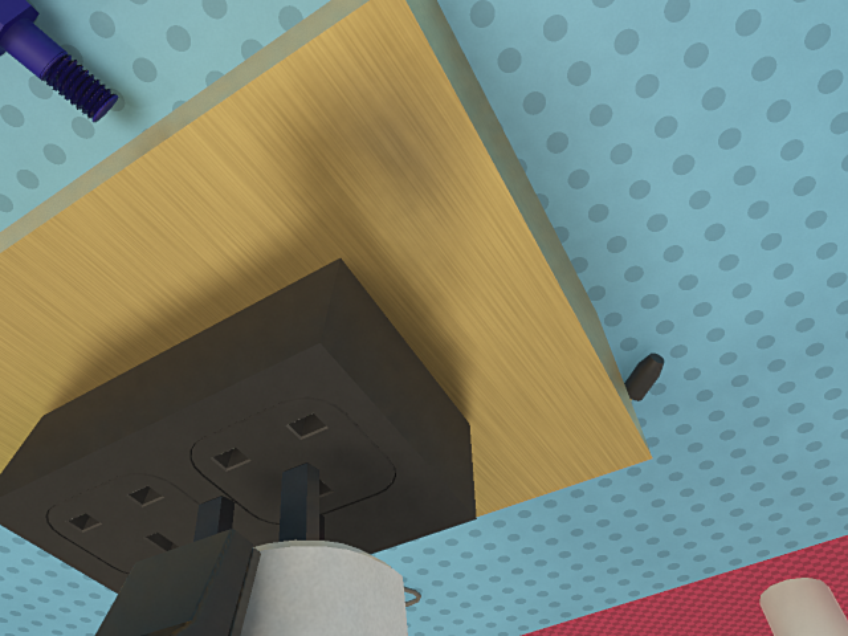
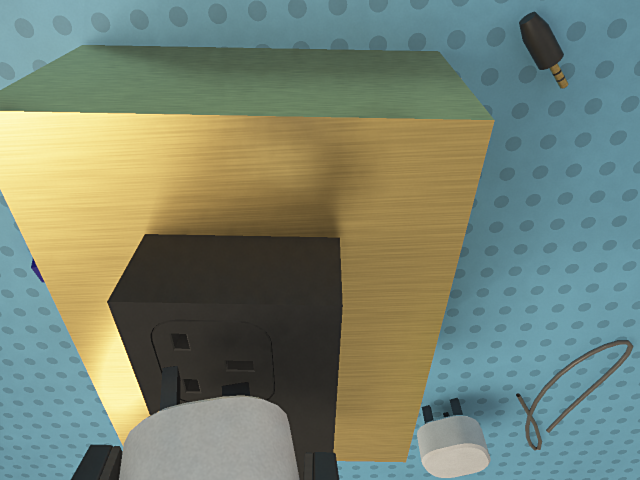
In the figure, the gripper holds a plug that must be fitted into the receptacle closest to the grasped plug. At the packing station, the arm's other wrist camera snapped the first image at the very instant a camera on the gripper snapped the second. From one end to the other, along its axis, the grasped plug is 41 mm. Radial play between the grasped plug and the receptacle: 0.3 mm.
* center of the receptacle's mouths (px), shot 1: (294, 467)
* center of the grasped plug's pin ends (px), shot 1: (286, 500)
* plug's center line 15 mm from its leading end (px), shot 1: (283, 570)
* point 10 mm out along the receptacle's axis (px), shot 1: (285, 503)
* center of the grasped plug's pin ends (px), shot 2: (210, 390)
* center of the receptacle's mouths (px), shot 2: (216, 365)
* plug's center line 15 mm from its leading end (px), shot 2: (211, 437)
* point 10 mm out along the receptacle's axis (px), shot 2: (209, 393)
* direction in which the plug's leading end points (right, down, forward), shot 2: [-0.23, -0.58, 0.78]
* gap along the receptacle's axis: 9 mm
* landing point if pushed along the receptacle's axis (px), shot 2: (216, 365)
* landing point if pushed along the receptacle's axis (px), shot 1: (294, 467)
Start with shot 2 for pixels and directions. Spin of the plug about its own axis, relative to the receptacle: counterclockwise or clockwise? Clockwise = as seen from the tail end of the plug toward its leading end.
clockwise
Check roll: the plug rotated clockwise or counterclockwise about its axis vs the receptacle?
clockwise
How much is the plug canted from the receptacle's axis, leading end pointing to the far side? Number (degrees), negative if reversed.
4.0
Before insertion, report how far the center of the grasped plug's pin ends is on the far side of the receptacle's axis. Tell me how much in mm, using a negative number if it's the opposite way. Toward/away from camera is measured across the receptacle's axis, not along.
0
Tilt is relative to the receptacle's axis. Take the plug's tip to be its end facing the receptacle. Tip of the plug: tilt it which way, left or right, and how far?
13.0° to the right
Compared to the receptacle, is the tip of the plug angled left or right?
Left.
